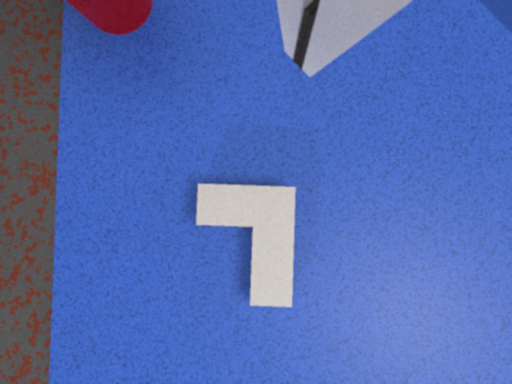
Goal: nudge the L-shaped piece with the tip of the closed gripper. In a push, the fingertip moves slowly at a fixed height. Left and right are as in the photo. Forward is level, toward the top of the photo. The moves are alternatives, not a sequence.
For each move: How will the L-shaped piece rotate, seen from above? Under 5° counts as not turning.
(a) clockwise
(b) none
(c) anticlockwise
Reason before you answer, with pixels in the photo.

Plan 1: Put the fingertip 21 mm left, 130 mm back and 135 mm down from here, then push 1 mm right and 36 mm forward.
Center of mass: (257, 232)
Path: (251, 327) to (253, 272)
Looking along the push, its line passes 2 mm left of the center of mass.
That leaves almost no lever to turn it.
Answer: b

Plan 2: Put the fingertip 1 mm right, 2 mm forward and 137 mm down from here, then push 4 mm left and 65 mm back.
Center of mass: (257, 232)
Path: (283, 131) to (278, 225)
Looking along the push, its line passes 14 mm left of the center of mass.
Pushing on the left turns it clockwise.
Answer: a

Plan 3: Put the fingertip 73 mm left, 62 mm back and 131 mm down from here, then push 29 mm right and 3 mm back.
Center of mass: (257, 232)
Path: (173, 223) to (217, 227)
Looking along the push, its line passes 1 mm left of the center of mass.
That leaves almost no lever to turn it.
Answer: b

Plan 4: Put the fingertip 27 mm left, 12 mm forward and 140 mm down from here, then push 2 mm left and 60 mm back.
Center of mass: (257, 232)
Path: (243, 118) to (239, 204)
Looking along the push, its line passes 13 mm right of the center of mass.
Pushing on the right turns it counterclockwise.
Answer: c

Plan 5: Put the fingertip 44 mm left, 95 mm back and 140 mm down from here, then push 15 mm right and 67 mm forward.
Center of mass: (257, 232)
Path: (217, 272) to (239, 174)
Looking along the push, its line passes 21 mm left of the center of mass.
Pushing on the left turns it clockwise.
Answer: a

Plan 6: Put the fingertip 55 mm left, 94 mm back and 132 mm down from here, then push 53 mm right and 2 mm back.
Center of mass: (257, 232)
Path: (200, 271) to (280, 274)
Looking along the push, its line passes 27 mm right of the center of mass.
Pushing on the right turns it counterclockwise.
Answer: c

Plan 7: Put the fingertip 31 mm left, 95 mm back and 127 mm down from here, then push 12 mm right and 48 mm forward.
Center of mass: (257, 232)
Path: (237, 274) to (255, 201)
Looking along the push, its line passes 6 mm left of the center of mass.
Pushing on the left turns it clockwise.
Answer: a

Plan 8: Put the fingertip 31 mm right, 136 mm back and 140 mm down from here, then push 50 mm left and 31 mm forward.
Center of mass: (257, 232)
Path: (329, 333) to (254, 286)
Looking along the push, its line passes 32 mm left of the center of mass.
Pushing on the left turns it clockwise.
Answer: a
